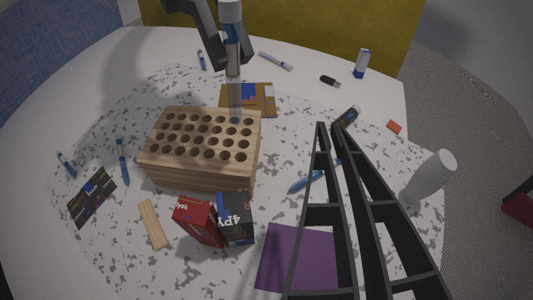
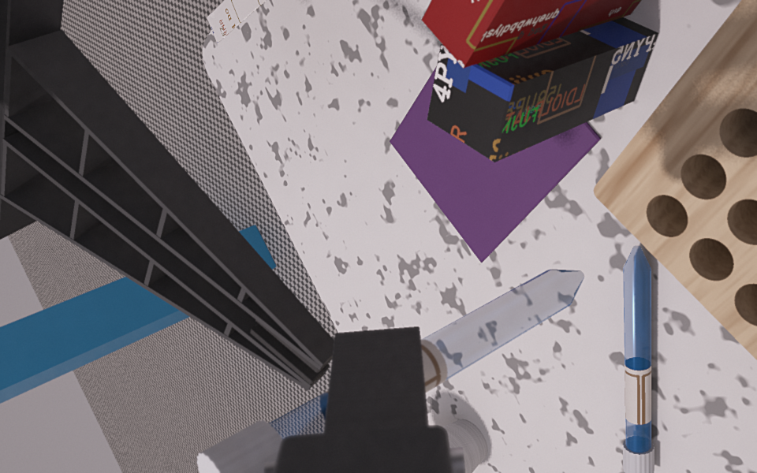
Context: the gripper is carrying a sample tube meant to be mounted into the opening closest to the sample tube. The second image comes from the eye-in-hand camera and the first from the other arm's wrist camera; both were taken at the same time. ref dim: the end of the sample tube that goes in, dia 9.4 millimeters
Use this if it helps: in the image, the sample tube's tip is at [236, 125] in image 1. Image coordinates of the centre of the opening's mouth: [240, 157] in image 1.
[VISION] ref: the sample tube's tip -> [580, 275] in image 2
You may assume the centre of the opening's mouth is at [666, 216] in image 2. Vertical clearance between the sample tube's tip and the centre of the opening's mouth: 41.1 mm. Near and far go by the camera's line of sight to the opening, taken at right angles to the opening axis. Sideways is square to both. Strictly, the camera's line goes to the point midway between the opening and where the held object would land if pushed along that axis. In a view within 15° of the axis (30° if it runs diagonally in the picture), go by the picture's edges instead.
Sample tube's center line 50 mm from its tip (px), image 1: [232, 71]
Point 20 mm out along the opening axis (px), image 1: [239, 143]
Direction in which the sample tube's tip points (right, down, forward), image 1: [-0.05, 0.58, 0.82]
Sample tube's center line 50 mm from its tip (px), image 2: [421, 366]
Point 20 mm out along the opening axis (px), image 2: [624, 242]
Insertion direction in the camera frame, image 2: [0.74, -0.34, 0.58]
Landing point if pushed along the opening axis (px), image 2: [672, 217]
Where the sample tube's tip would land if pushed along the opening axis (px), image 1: [240, 155]
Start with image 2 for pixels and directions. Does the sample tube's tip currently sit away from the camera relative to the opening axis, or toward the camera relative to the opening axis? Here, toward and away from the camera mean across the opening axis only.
Toward
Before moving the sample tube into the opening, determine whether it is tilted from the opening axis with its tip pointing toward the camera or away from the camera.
Toward
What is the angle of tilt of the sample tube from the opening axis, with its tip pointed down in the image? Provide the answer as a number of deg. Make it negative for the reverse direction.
+2
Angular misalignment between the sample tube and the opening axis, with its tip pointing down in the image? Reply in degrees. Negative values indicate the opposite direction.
+2
